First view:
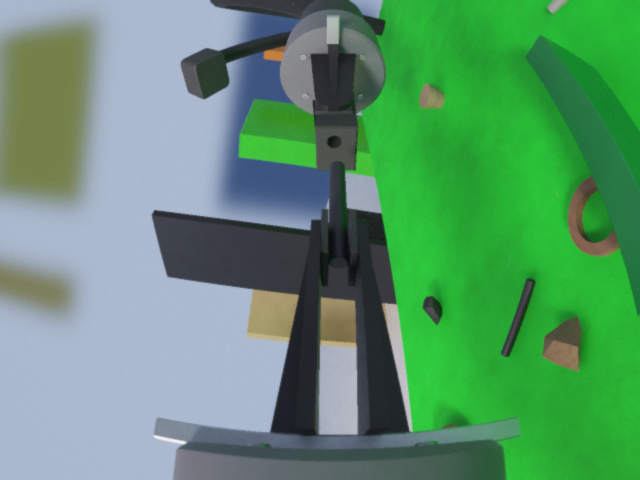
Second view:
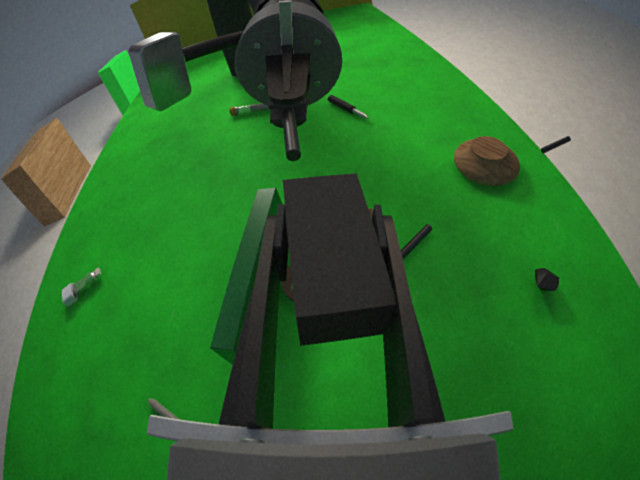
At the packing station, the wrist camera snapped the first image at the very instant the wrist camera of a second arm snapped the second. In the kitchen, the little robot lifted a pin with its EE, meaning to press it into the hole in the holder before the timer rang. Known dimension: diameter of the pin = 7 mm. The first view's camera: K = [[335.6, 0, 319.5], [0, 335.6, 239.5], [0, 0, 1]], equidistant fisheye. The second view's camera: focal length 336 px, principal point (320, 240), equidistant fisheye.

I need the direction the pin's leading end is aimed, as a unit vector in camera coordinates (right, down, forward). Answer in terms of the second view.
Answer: [0.13, 0.78, -0.62]
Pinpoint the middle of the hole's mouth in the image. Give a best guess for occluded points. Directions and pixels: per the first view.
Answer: (334, 142)
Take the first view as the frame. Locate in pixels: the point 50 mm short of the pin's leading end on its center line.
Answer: (338, 249)
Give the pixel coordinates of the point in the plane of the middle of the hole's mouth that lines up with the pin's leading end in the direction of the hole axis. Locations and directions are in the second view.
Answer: (298, 197)
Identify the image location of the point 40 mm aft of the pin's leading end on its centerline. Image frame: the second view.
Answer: (288, 113)
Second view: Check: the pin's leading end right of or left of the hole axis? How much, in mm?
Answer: left, 3 mm
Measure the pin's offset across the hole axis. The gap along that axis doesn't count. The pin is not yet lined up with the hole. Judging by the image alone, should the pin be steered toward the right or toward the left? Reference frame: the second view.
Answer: Toward the right
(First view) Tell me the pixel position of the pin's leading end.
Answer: (337, 166)
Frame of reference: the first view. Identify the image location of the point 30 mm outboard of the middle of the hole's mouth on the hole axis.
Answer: (334, 175)
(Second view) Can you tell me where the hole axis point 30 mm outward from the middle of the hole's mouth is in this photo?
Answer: (300, 150)
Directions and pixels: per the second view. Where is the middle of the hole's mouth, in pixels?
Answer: (307, 194)
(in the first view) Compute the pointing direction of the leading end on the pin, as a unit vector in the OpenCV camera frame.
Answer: [0.03, -0.73, 0.68]
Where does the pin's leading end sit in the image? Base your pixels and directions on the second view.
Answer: (293, 156)
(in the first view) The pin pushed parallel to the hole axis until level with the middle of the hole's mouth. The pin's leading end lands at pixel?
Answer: (336, 136)
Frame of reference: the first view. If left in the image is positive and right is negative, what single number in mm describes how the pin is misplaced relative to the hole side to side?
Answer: -1 mm
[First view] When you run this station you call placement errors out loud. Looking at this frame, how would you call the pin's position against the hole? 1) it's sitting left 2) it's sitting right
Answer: 2
